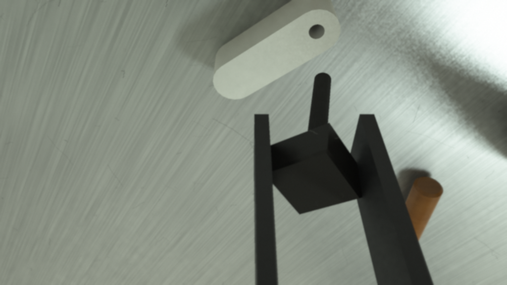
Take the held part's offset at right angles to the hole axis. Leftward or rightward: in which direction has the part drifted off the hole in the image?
Leftward

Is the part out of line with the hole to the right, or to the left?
left

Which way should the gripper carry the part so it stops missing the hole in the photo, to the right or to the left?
It should carry it to the right.

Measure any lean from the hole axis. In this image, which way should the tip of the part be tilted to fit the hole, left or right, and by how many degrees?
Left, 10 degrees

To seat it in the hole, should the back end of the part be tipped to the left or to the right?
right
